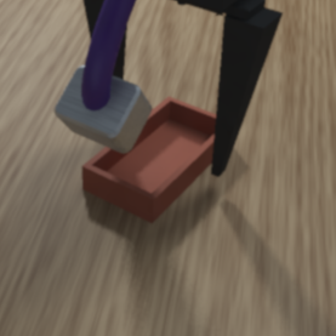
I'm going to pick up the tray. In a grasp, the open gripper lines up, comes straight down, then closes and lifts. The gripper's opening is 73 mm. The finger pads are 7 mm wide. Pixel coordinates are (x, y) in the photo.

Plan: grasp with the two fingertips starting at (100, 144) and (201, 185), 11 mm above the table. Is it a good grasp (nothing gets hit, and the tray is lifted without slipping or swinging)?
Yes
